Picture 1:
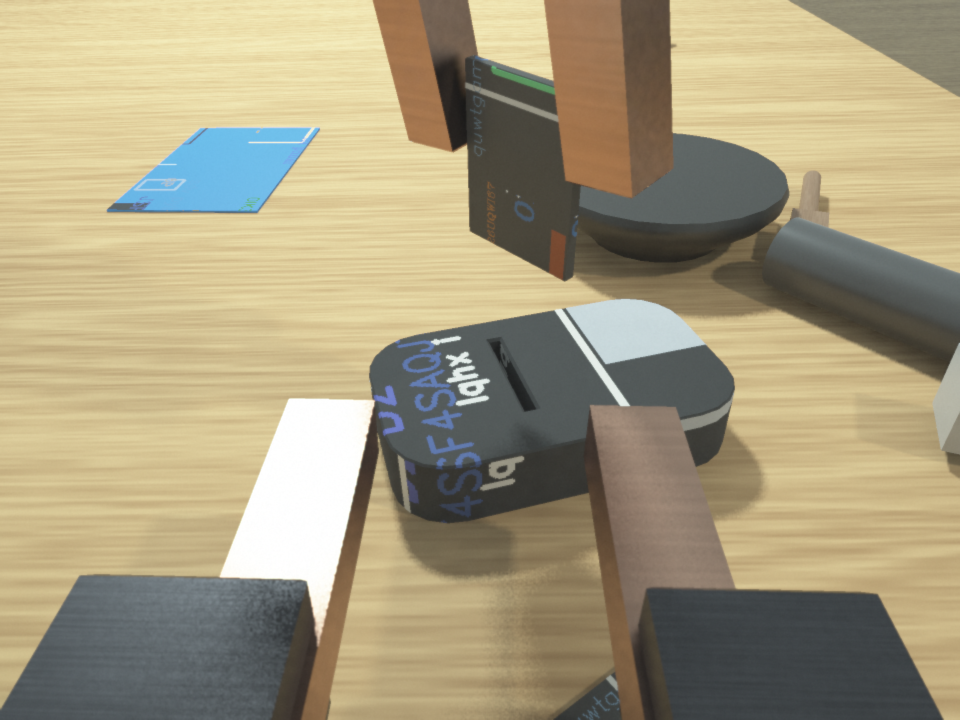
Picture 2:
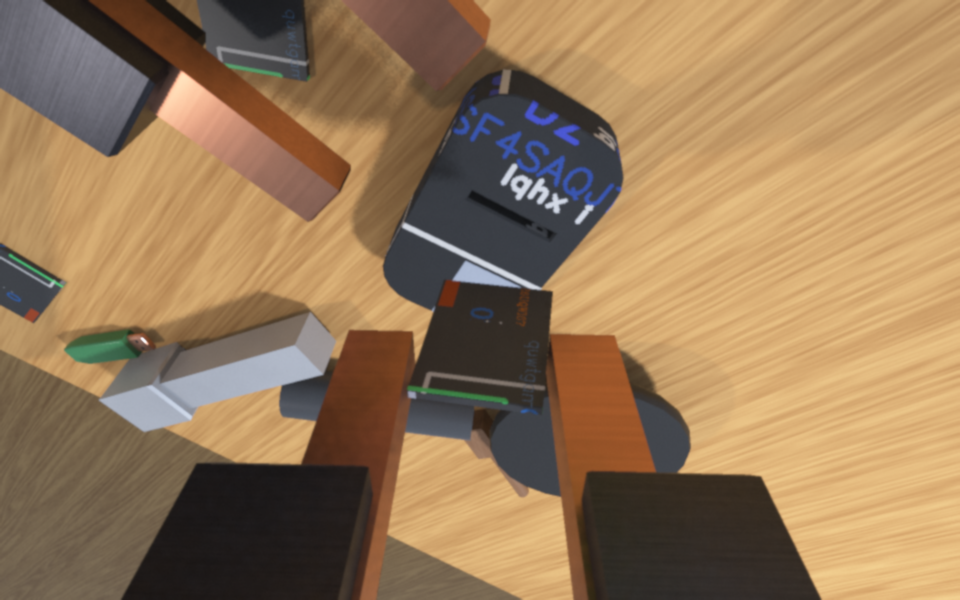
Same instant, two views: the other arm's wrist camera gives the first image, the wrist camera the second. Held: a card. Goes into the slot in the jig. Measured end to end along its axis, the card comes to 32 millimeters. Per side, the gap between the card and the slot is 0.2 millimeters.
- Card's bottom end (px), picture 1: (518, 253)
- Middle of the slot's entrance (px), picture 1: (511, 371)
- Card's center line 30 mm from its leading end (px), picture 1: (523, 86)
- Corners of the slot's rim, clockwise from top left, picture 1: (489, 340), (499, 338), (536, 407), (524, 409)
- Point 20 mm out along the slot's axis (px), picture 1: (511, 287)
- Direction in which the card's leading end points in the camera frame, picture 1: [0.01, 0.76, 0.65]
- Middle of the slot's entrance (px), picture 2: (511, 216)
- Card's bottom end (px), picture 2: (497, 288)
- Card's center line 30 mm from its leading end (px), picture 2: (475, 394)
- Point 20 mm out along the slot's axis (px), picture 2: (506, 265)
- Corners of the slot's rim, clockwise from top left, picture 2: (471, 191), (554, 233), (549, 240), (467, 198)
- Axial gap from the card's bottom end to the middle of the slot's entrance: 27 mm
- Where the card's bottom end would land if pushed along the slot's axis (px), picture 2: (505, 217)
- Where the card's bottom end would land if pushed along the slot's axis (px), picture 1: (518, 373)

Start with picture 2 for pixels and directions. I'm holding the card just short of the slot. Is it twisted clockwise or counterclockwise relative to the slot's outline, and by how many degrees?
Counterclockwise, 27.8 degrees.

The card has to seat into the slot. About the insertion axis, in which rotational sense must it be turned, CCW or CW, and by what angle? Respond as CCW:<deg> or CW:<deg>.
CW:27.8

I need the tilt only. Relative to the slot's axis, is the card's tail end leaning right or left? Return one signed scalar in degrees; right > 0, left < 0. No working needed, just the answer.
-3.5

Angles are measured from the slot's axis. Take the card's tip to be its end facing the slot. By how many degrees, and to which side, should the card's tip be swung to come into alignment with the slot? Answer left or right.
3.5 degrees, left

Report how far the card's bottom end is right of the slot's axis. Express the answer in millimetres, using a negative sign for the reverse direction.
-1

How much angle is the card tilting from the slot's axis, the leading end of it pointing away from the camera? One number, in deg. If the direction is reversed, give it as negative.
1.9

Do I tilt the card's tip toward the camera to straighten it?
Yes.
